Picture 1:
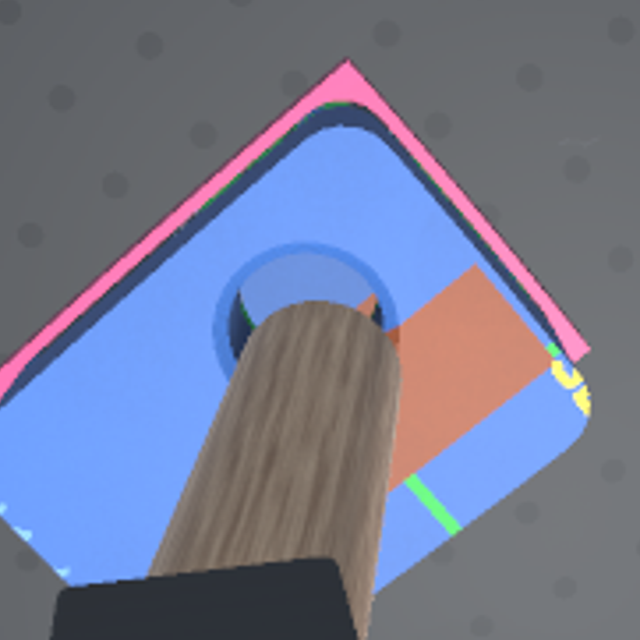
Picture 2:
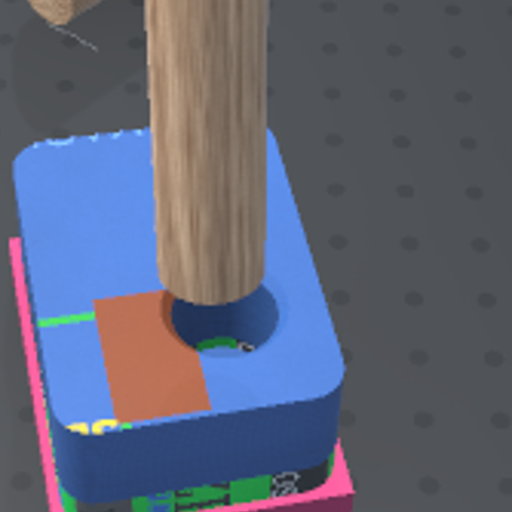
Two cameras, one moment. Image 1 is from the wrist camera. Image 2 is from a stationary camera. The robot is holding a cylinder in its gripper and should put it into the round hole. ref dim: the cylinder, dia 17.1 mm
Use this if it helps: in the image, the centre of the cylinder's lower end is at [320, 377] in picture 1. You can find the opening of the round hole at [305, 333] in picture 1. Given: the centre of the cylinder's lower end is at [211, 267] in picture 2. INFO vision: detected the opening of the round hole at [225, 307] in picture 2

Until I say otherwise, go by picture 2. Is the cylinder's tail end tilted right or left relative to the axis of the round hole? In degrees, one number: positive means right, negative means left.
-2
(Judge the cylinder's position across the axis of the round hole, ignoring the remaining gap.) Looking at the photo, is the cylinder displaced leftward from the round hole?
Yes
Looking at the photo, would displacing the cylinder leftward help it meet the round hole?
No
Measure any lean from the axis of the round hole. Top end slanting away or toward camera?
away
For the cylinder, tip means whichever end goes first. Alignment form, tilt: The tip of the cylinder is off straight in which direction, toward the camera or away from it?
The tip is off straight by 7° toward the camera.
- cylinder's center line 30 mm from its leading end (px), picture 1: [281, 518]
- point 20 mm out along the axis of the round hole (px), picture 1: [301, 391]
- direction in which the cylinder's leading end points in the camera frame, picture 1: [0.21, -0.45, 0.87]
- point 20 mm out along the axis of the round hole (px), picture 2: [227, 223]
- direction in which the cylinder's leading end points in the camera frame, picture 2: [-0.03, 0.77, 0.63]
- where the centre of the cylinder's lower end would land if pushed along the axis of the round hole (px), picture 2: [210, 310]
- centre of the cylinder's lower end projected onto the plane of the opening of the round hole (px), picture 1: [321, 348]
